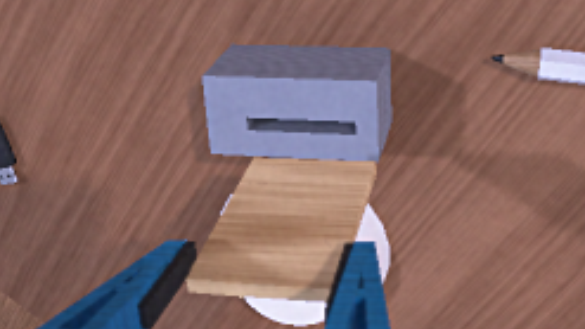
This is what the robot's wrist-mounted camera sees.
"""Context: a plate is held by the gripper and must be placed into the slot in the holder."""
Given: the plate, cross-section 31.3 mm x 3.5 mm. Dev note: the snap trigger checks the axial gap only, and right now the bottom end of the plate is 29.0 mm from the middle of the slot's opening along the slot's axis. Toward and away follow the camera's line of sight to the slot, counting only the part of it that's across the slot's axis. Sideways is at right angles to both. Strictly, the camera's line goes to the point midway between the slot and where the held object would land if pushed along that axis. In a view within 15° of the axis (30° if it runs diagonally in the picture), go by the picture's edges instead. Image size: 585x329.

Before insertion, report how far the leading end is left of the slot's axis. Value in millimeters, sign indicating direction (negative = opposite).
-8
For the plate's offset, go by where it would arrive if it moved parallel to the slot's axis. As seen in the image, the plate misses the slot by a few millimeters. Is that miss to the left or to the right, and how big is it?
To the right, 8 mm
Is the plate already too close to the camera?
Yes
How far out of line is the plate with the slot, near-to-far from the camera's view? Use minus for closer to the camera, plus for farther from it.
-7 mm
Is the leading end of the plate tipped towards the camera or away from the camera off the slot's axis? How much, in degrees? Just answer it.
towards, 3 deg
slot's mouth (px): (300, 126)
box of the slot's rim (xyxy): [246, 117, 356, 134]
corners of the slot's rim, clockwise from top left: (246, 117), (355, 121), (356, 134), (247, 130)
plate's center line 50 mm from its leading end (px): (259, 289)
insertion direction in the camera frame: [0.07, -0.36, 0.93]
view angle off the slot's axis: 28 deg
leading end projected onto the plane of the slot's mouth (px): (336, 118)
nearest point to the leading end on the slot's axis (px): (274, 173)
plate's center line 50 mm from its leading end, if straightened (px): (262, 277)
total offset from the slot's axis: 11 mm
